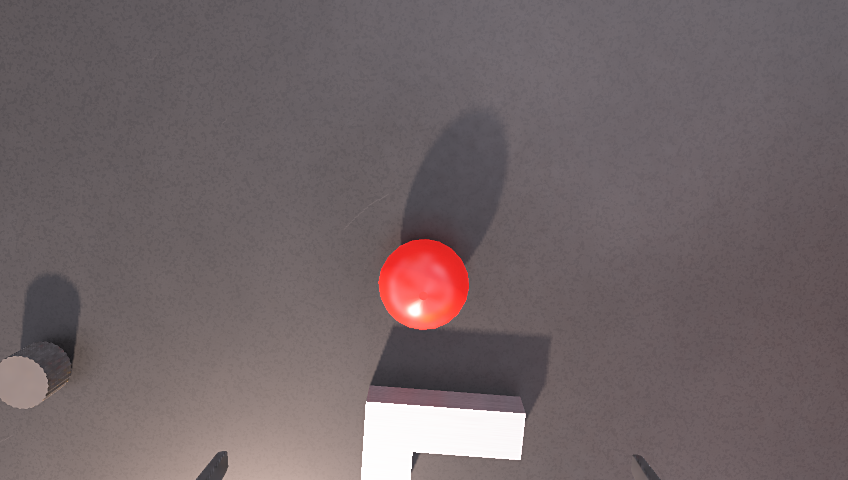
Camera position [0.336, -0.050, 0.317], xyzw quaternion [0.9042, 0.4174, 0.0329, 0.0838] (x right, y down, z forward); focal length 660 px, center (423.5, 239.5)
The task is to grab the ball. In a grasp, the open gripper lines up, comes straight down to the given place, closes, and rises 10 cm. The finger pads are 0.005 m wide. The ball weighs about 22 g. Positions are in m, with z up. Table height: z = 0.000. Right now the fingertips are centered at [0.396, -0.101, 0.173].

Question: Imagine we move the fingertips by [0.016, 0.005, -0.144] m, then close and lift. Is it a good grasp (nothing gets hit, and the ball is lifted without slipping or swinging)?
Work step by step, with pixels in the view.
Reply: Open fingertips: [355, 317] and [565, 318]
Their height above the table: 0.029 m
Way in: clear.
The fingers overlap it by 0.009 m from their tips.
They only catch its edge, so the first finger pushes it aside.
Answer: No
